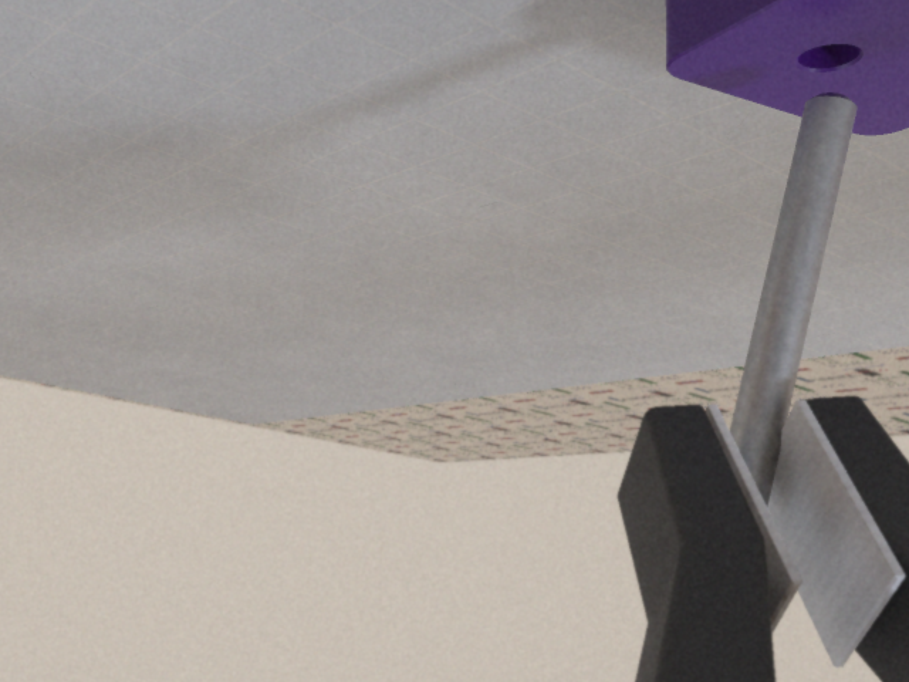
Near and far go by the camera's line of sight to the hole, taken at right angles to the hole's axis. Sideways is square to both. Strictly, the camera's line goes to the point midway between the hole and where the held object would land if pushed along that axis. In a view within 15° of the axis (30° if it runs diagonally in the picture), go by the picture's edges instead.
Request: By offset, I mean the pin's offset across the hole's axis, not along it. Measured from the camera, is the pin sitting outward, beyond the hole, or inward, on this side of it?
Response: Inward

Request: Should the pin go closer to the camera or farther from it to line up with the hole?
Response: Farther

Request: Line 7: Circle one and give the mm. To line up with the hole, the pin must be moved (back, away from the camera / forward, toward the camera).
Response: Back, away from the camera, 3 mm

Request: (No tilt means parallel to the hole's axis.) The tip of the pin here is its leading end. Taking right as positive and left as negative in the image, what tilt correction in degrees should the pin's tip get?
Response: -13°

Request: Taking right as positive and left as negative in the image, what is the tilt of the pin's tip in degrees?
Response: 13°

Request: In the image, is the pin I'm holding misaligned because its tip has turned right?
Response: Yes
